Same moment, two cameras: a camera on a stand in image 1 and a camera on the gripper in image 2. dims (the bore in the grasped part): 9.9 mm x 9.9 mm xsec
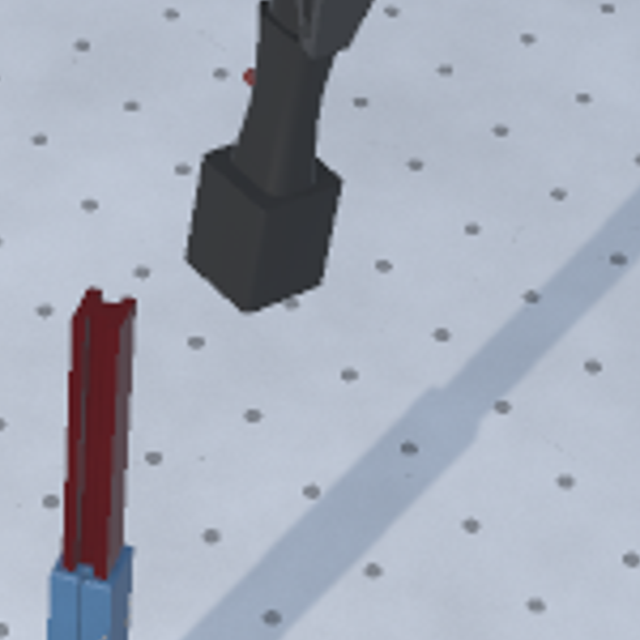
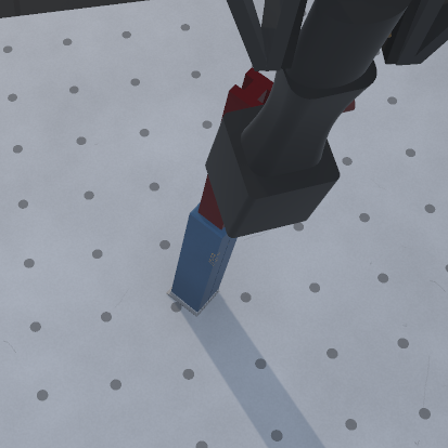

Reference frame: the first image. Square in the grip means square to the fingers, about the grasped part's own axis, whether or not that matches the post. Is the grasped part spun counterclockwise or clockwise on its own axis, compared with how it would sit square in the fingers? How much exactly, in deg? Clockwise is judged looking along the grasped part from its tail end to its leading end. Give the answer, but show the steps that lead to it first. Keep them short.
Across its leading end, its midline runs from (221, 244) to (285, 301)
Square in the fingers, that would run from (230, 241) to (276, 304)
So it's rolled about 12° counterclockwise
Final answer: Counterclockwise, 12°

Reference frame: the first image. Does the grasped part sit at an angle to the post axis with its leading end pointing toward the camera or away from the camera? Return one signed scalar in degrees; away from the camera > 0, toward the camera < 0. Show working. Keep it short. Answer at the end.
If it were straight, the grasped part would be seen about 48° from end-on
It's seen about 52° from end-on
Its tail end leans 52 - 48 = 4° away from the camera, so its leading end points toward the camera
Final answer: -4

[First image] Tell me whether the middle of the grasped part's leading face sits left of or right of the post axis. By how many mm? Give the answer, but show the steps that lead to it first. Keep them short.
Leading end at (253, 272), post at (104, 308)
Gap along the axis ≈ 2.1 mm
Pushed straight on, it lands at (252, 281)
Its miss has a component of 146.1 px right
Scale that way ≈ 5.48 px/mm
Offset = 146.1 / 5.48 = 26.7 mm
Final answer: Right, 26.7 mm

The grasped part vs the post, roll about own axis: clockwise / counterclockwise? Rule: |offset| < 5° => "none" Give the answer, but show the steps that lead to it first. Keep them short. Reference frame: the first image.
Across its leading end, its midline runs from (221, 244) to (285, 301)
Matched to the post, that would run from (204, 257) to (302, 287)
So it's rolled about 34° clockwise
Final answer: Clockwise

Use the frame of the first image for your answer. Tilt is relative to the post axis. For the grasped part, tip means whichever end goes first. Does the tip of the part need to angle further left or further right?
Further right

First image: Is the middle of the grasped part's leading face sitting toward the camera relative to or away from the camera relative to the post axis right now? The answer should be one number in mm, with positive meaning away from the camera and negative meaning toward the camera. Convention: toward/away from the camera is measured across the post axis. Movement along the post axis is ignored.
+9.9
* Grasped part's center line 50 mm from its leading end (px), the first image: (295, 51)
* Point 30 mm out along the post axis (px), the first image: (110, 182)
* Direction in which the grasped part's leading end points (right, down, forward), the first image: [-0.20, 0.81, 0.55]
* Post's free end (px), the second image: (255, 89)
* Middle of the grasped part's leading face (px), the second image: (256, 190)
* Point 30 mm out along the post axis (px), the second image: (280, 8)
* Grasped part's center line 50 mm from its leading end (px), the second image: (316, 83)
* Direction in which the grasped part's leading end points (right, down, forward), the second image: [-0.07, 0.33, 0.94]
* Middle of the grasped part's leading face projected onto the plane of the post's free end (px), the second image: (254, 195)
